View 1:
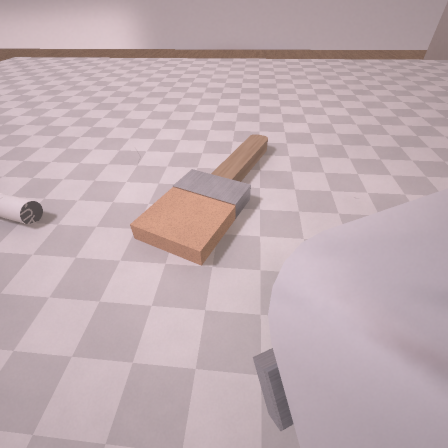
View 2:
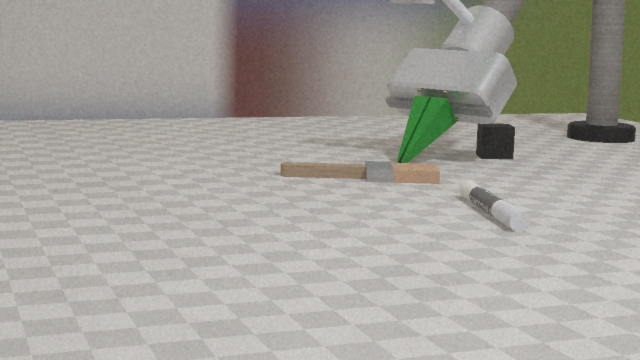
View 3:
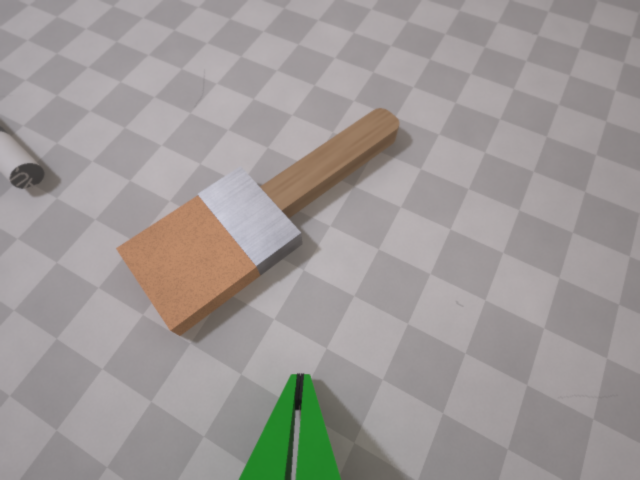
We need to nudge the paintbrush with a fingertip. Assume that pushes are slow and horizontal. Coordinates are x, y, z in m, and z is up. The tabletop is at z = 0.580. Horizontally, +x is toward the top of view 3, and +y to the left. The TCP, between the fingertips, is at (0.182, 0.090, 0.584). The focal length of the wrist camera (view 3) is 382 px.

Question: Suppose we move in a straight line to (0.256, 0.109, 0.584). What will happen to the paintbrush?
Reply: It slides along with almost no turn.

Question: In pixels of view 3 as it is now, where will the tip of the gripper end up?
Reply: (266, 222)
